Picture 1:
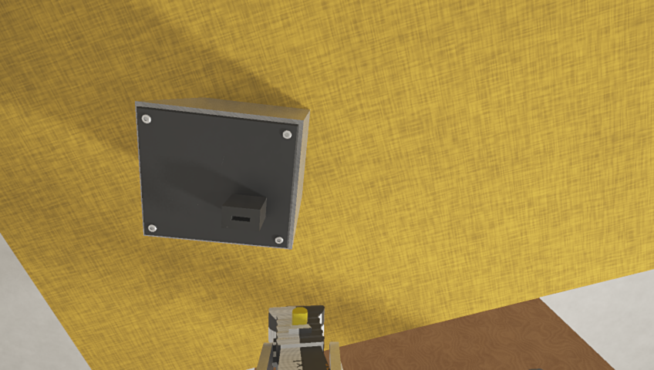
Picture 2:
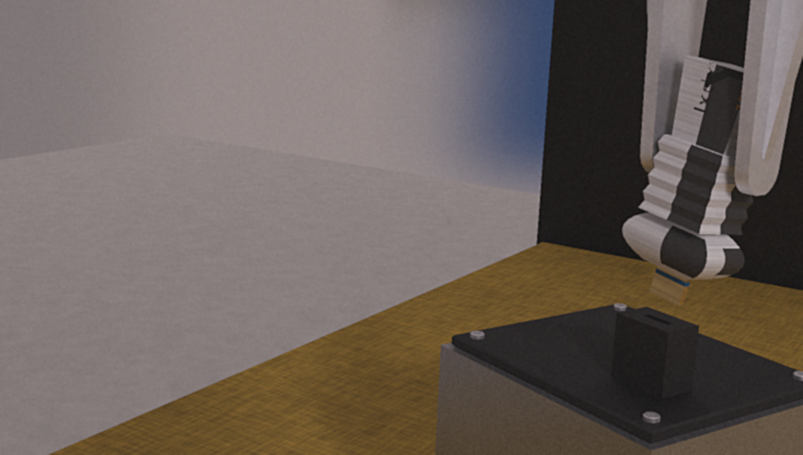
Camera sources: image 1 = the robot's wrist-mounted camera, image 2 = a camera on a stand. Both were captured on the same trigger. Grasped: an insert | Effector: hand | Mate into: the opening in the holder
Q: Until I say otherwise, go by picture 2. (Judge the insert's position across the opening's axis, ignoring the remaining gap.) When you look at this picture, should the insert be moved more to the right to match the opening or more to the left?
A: left

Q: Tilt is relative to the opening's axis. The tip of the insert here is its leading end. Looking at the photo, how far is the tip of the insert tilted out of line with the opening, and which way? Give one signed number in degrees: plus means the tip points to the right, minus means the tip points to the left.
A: -11°

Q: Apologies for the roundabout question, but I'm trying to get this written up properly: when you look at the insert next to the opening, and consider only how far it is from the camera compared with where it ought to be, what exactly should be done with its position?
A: Move it farther from the camera

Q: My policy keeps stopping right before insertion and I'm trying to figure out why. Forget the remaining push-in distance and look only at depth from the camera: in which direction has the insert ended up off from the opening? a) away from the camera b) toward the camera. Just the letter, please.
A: b
